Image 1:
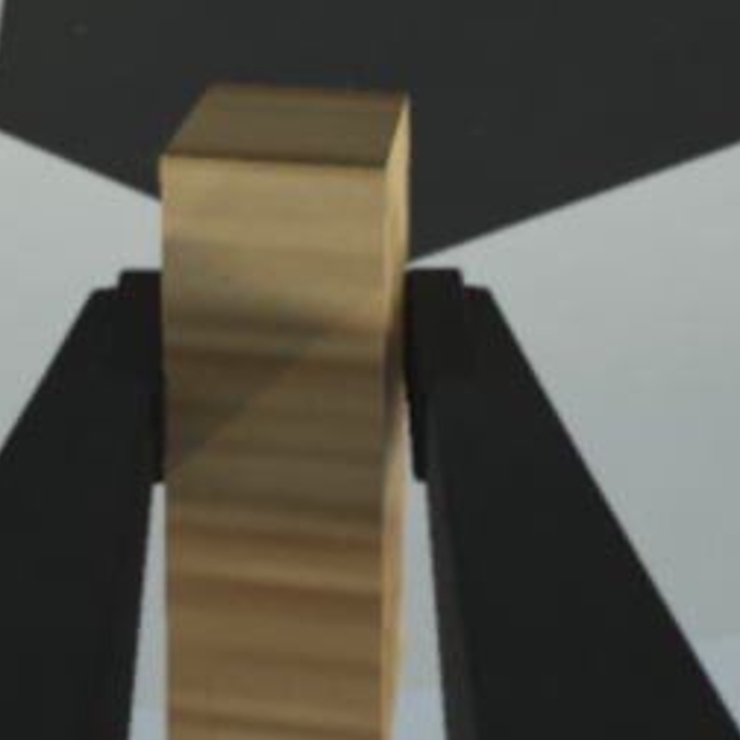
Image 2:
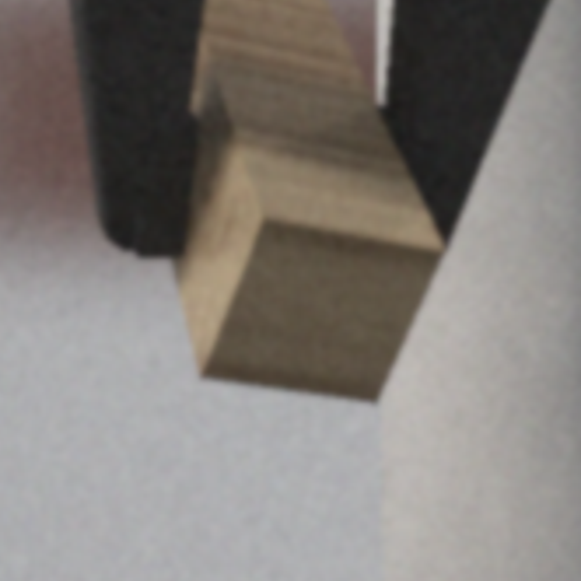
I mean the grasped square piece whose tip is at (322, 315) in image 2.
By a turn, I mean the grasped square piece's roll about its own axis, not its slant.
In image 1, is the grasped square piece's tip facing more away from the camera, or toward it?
Toward
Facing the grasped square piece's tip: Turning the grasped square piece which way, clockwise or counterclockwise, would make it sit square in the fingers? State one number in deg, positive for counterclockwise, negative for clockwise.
10
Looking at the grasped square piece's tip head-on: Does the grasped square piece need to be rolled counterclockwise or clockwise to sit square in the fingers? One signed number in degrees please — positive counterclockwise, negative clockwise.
10
